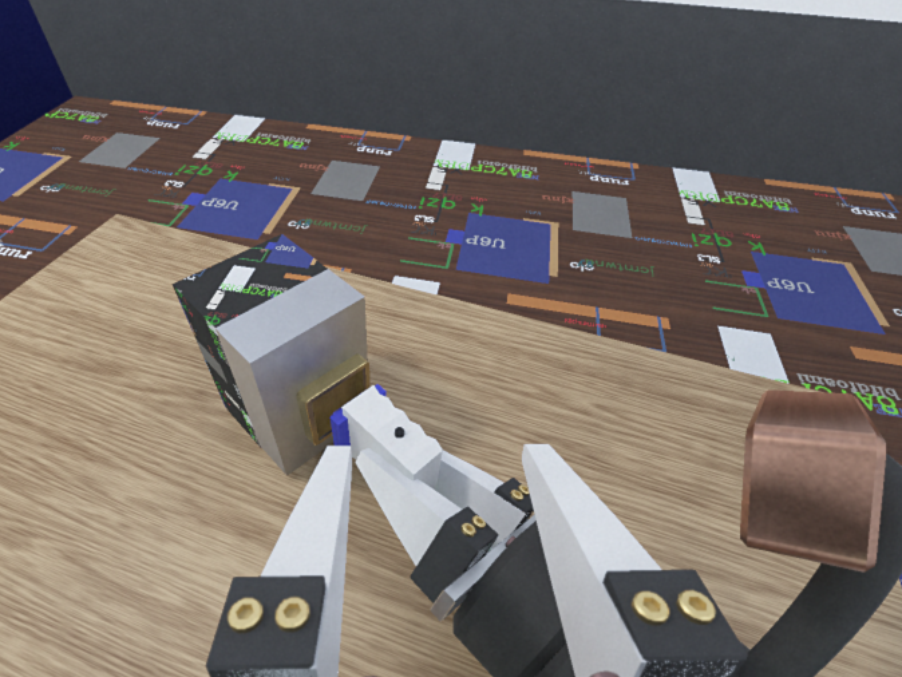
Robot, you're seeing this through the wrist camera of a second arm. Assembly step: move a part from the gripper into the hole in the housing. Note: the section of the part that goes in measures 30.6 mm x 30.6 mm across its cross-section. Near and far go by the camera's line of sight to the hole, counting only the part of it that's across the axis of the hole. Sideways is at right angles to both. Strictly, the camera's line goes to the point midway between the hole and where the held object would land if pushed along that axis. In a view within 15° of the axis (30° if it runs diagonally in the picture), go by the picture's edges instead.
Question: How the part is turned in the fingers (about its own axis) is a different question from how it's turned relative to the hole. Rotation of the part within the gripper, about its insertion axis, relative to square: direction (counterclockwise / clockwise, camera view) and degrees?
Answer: counterclockwise, 30.6°
